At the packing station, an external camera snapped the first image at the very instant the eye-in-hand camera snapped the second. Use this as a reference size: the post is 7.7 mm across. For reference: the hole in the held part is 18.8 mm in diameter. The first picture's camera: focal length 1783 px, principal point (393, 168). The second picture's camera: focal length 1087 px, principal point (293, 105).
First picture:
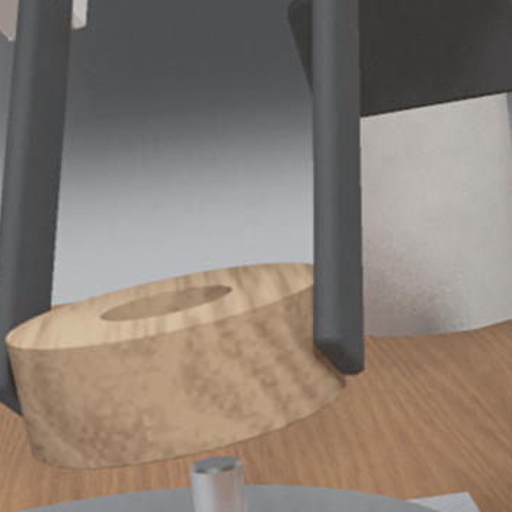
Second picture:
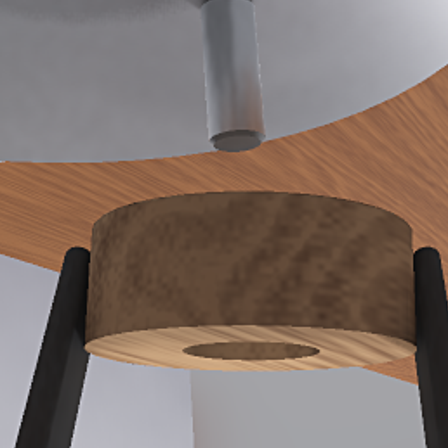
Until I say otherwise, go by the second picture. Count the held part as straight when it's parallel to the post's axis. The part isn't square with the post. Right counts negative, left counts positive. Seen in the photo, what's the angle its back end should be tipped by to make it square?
-5°
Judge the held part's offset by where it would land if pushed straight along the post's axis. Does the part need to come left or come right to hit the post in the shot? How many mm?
Left, 1.2 mm
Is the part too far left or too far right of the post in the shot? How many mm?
Right, 1.2 mm
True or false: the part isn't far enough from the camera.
False
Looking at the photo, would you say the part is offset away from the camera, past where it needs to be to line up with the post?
Yes
